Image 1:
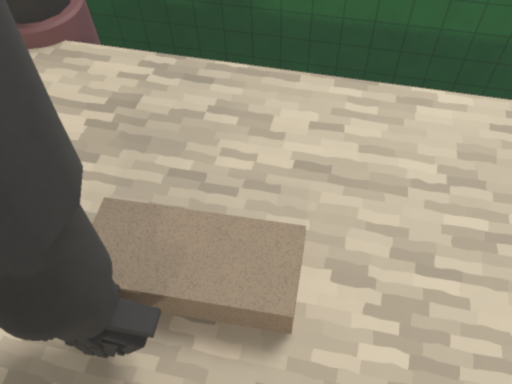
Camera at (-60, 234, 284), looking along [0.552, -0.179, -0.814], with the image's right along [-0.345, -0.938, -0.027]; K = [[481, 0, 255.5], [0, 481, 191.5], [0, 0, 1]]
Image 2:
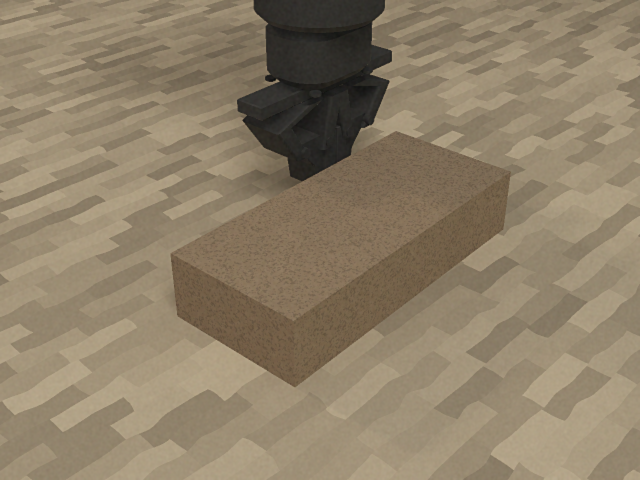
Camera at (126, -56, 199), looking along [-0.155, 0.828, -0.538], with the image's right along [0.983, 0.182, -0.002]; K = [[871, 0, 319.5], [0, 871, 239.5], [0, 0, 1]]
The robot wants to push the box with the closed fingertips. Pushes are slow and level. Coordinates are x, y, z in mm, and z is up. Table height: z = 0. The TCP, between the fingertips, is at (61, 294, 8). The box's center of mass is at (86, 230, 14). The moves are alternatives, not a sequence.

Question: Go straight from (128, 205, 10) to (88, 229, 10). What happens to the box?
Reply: It slides along with almost no turn.

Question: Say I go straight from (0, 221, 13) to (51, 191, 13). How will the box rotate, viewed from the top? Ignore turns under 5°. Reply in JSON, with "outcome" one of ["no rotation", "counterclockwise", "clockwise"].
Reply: {"outcome": "counterclockwise"}

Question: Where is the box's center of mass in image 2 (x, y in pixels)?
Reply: (352, 240)

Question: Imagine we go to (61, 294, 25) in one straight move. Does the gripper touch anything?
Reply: No.

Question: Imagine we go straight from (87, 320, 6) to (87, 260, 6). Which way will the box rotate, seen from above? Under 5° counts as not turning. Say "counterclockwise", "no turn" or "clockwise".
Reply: clockwise

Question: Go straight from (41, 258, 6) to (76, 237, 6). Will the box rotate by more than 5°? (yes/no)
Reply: no

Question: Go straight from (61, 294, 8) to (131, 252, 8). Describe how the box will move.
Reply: It slides, and turns clockwise by about 45° (seen from above).

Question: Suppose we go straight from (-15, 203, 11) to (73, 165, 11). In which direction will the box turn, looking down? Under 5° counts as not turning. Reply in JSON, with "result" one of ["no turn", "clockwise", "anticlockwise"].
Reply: {"result": "anticlockwise"}

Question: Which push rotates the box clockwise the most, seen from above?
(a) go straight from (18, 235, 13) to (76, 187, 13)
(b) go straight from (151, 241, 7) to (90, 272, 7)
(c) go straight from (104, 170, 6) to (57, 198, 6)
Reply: (c)

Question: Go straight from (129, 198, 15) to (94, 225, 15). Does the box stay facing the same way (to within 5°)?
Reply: Yes.

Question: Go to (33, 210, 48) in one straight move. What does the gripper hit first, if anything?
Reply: Nothing

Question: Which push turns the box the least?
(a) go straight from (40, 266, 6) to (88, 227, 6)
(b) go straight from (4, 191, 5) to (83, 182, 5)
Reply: (a)

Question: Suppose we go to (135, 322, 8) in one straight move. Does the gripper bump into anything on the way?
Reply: Yes.
